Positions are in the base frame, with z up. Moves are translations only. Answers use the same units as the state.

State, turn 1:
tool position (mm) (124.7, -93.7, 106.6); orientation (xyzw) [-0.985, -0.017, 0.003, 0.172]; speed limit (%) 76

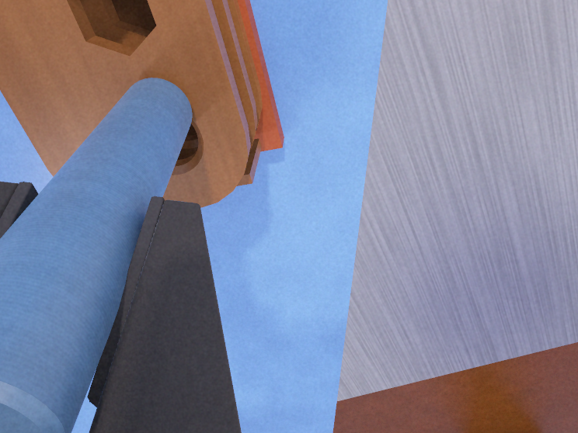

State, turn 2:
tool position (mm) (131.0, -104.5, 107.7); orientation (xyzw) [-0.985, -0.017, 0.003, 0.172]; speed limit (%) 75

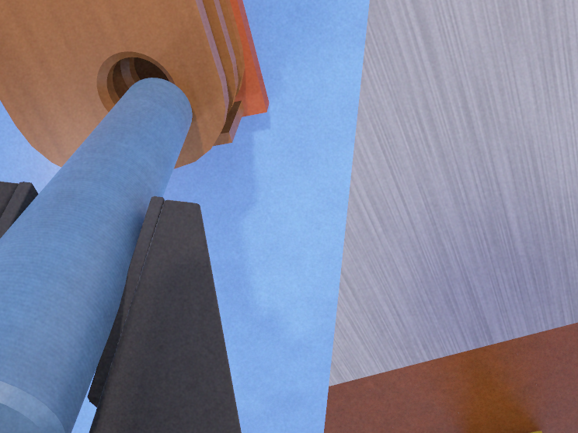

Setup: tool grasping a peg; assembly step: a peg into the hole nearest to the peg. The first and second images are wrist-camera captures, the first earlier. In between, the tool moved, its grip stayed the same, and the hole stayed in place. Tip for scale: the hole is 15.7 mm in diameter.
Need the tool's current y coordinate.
-104.5 mm
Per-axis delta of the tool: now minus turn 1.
(6.3, -10.8, 1.1)
